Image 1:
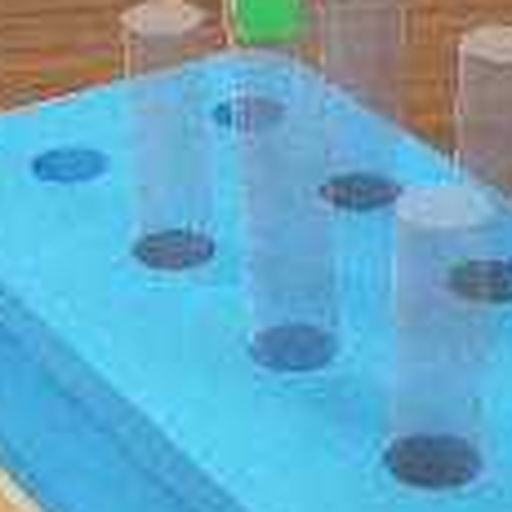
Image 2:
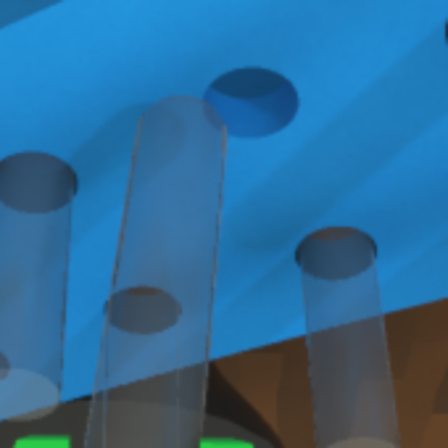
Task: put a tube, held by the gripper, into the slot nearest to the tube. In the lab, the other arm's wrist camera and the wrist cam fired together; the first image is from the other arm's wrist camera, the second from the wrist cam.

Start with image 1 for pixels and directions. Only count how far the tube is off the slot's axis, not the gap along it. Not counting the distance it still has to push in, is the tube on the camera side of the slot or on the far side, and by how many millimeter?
On the camera side, 7 mm.
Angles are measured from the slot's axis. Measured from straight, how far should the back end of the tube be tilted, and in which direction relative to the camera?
6°, away from the camera
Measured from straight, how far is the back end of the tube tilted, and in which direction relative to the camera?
6°, toward the camera
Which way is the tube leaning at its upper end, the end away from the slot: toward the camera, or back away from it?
Toward the camera
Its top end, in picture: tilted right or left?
left
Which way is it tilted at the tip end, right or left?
right
